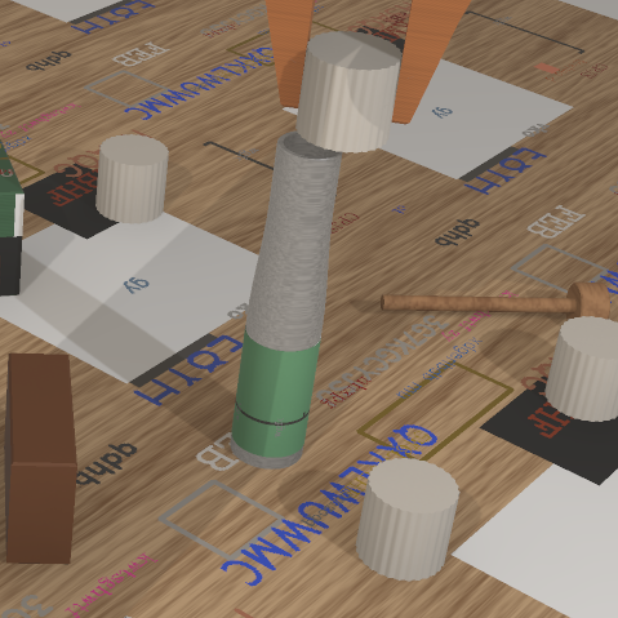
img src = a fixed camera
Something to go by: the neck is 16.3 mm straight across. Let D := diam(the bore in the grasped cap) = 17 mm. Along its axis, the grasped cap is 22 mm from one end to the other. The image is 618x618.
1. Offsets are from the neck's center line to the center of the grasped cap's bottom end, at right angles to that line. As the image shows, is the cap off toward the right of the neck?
Yes
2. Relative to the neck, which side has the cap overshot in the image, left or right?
Right
